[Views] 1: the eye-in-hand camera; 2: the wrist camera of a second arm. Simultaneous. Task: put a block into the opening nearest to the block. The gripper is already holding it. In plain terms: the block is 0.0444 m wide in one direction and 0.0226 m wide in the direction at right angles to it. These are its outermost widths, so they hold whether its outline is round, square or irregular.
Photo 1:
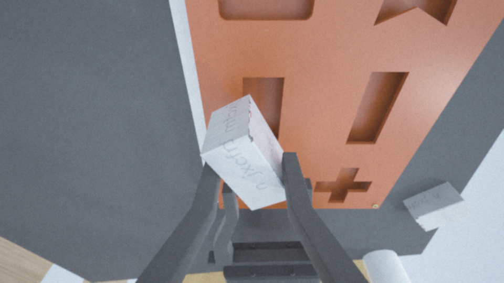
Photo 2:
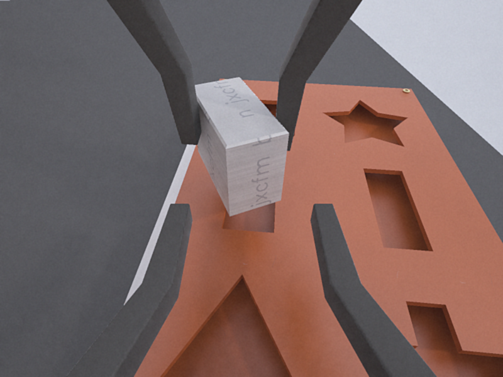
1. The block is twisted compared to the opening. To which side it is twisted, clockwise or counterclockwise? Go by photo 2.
Counterclockwise

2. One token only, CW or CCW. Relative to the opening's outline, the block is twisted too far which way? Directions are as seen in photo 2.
CCW

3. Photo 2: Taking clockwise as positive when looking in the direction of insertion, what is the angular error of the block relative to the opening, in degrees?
-28.3°

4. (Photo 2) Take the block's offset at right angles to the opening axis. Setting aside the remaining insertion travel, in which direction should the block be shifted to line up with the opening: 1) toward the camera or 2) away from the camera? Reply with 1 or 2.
2

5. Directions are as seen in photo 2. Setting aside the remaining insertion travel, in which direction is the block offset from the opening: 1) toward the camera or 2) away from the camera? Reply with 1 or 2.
1

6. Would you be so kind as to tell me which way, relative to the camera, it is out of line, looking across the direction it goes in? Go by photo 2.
Toward the camera

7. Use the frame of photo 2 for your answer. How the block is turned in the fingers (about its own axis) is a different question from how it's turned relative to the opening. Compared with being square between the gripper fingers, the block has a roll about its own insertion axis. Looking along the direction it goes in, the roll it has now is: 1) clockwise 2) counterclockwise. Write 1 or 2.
2

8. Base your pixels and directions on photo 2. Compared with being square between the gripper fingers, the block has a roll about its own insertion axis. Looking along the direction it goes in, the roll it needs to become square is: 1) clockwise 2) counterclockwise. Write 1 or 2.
1

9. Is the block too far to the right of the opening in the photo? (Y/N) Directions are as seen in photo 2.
N

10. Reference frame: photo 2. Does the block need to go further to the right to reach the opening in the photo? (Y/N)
Y

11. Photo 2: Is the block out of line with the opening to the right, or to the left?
left
